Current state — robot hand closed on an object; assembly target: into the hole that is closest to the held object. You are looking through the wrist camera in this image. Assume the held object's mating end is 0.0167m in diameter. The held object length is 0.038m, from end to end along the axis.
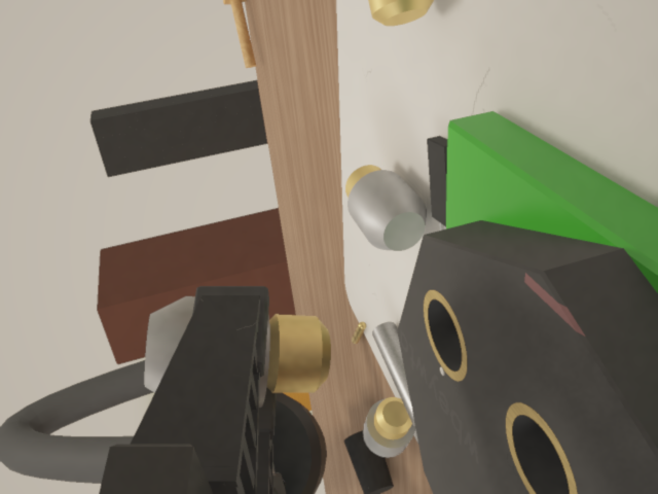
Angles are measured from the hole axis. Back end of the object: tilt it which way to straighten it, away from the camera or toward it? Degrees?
Away from the camera, 5°
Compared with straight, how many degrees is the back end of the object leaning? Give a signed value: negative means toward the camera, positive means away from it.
-5°
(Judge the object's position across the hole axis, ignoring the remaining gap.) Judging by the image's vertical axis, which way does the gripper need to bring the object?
Down
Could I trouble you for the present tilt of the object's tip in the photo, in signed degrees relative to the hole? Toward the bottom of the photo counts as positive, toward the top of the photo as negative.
+17°
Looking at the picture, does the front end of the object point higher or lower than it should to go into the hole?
lower
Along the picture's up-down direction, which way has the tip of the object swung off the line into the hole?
Downward
